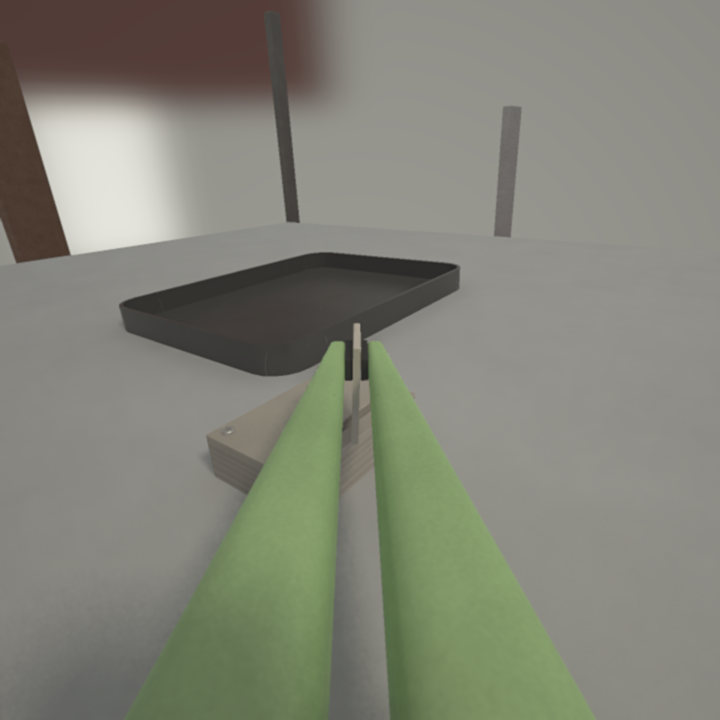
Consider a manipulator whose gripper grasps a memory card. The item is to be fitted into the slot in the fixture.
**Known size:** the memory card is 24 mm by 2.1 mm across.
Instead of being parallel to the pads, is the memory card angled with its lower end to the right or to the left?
Left
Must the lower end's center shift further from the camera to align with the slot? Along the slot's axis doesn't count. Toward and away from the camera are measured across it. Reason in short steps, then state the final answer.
Lower end at (354, 425), slot at (354, 417)
Gap along the axis ≈ 3.8 mm
Pushed straight in, it lands at (355, 434)
Its miss has a component of 17.7 px nearer to the camera
Scale that way ≈ 1.51 px/mm
Offset = 17.7 / 1.51 = 11.7 mm
Answer: Yes
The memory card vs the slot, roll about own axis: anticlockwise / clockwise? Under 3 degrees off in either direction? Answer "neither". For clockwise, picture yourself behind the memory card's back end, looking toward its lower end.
Anticlockwise
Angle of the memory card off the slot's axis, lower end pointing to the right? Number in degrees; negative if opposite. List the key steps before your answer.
Lower end at (354, 425)
30 mm back along its center line: (356, 341)
If it were straight, that would be at (349, 342)
The difference has a component of 7.0 px to the right
At about 3.23 px/mm, that's 7.0 / 3.23 = 2.2 mm
Its back end leans asin(2.2 / 30) = 4° that way, so its lower end points to the left
Answer: -4
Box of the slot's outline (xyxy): [327, 401, 379, 435]
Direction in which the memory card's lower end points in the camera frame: [-0.03, 0.93, 0.37]
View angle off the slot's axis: 59 degrees
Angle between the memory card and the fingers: 90 degrees
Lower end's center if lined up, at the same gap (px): (354, 408)
